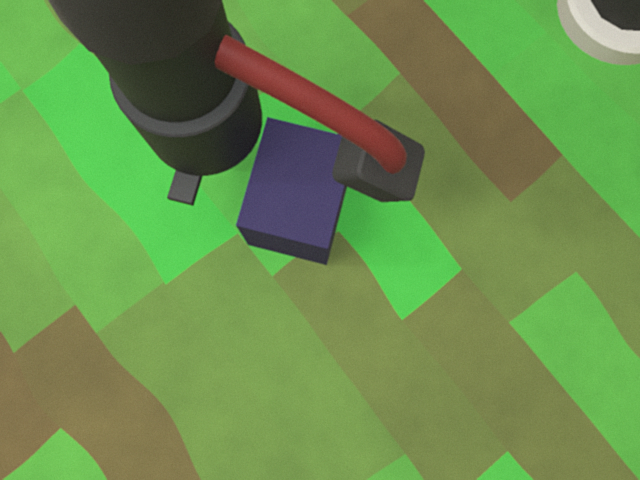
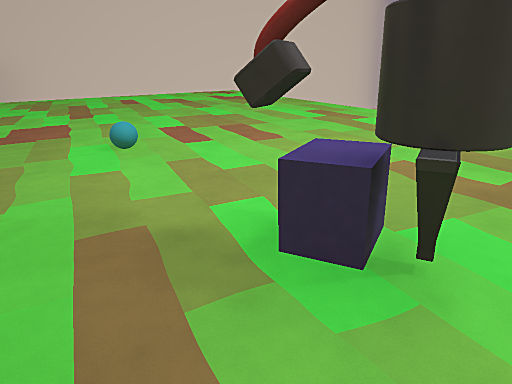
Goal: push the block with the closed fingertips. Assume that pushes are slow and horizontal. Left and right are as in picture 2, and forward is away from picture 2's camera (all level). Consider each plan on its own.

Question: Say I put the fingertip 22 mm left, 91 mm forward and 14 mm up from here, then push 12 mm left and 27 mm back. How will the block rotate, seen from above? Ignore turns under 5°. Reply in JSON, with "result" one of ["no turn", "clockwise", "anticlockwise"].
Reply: {"result": "no turn"}

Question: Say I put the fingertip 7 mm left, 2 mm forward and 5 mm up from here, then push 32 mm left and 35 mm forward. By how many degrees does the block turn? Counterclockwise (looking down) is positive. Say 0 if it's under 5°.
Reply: 0

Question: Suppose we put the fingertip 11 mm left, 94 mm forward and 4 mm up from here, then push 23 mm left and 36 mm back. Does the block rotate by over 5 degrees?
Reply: No.
